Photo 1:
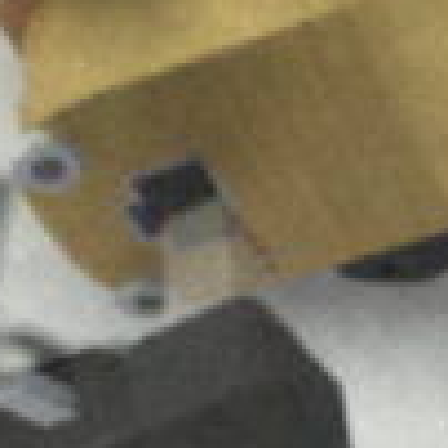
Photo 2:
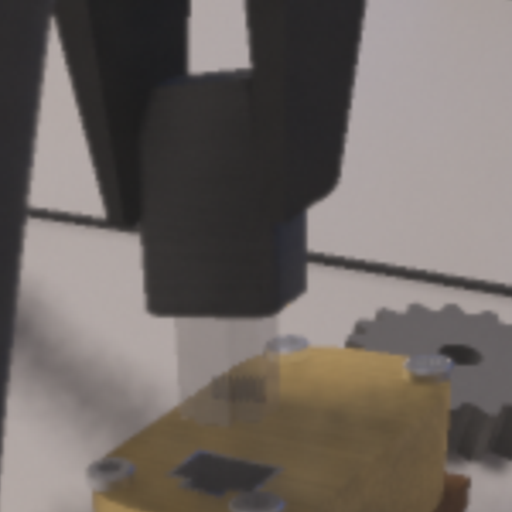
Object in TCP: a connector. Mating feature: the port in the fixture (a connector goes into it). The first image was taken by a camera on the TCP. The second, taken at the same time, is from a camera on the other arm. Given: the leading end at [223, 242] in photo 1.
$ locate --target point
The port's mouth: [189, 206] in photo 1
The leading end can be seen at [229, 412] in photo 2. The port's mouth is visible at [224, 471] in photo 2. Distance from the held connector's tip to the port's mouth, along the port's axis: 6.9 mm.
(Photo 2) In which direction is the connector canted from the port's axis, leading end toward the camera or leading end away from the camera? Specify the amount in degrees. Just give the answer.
toward, 4.6°
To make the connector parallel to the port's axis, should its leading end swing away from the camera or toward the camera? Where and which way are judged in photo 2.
away
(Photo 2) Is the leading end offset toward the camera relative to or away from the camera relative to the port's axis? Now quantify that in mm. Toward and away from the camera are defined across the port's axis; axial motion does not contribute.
away, 4 mm
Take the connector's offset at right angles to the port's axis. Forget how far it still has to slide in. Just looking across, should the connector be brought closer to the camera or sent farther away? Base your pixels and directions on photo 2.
closer
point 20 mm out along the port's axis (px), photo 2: [221, 333]
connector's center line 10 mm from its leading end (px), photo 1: [232, 324]
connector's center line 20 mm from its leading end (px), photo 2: [224, 266]
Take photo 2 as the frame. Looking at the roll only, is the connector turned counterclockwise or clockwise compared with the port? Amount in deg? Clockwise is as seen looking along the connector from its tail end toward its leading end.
counterclockwise, 8.2°
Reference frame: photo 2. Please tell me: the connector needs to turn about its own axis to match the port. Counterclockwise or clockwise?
clockwise
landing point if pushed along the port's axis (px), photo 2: [230, 458]
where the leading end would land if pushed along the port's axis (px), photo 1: [220, 186]
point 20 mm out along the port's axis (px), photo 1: [196, 376]
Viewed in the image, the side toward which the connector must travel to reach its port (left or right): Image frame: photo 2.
Left
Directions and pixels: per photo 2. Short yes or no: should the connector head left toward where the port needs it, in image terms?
Yes
